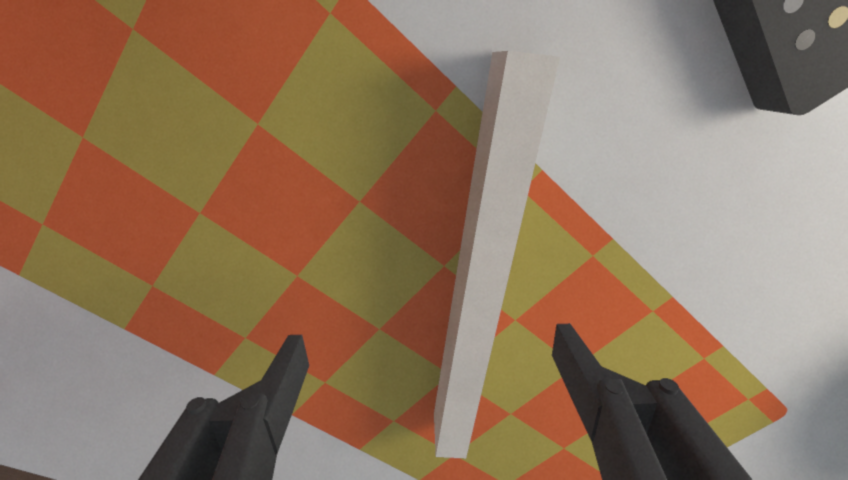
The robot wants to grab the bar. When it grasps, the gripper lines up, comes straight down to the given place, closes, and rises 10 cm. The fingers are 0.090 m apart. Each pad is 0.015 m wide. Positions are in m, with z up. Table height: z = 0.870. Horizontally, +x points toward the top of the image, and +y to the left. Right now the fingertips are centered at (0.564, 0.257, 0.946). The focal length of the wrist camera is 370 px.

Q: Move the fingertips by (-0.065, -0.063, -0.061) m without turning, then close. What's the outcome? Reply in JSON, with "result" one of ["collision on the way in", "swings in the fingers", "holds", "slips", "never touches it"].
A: {"result": "collision on the way in"}

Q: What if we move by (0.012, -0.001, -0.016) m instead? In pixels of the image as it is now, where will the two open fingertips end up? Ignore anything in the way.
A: (316, 296) and (548, 287)
